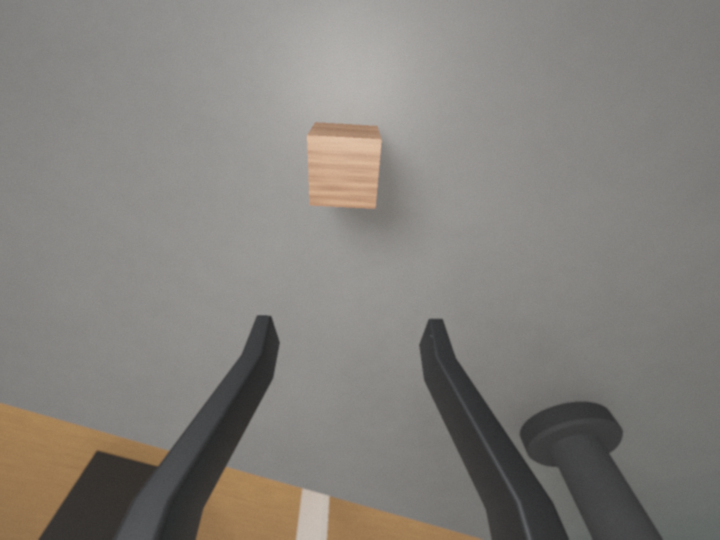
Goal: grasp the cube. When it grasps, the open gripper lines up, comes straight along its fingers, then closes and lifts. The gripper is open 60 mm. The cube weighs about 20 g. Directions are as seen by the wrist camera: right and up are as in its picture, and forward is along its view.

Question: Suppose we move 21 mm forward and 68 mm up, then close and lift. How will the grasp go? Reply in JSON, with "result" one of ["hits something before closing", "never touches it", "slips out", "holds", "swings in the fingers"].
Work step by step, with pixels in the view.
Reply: Open fingertips: [287, 177] and [413, 181]
Their height above the table: 30 mm
Way in: clear.
The fingers overlap it by 5 mm from their tips.
Width at the pads: 32 mm
Once gripped, the pads press on it head-on.
Weight: about 20 g
Center of mass: [344, 164]
The pads can hold that.
Answer: {"result": "holds"}
